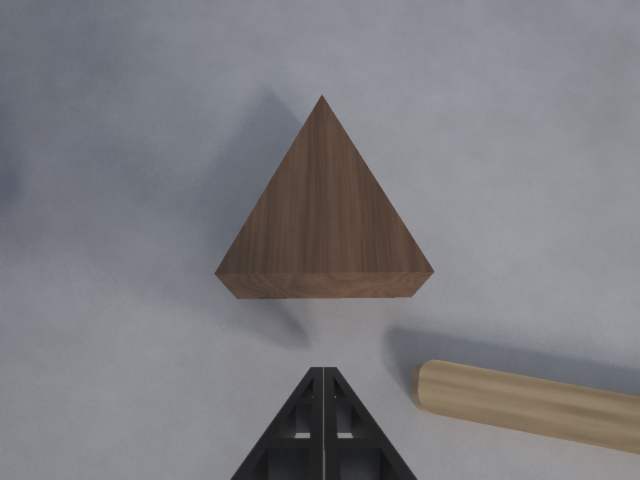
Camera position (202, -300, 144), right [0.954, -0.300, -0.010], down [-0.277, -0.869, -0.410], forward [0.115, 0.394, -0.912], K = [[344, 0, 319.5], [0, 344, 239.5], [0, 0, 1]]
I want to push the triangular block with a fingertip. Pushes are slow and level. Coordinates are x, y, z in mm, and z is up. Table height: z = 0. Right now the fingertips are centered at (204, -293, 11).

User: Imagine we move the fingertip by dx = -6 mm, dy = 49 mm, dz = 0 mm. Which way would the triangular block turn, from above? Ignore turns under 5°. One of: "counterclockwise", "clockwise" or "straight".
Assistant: clockwise

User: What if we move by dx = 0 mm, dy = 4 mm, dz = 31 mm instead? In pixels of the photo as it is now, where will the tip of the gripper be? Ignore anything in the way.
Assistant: (318, 351)
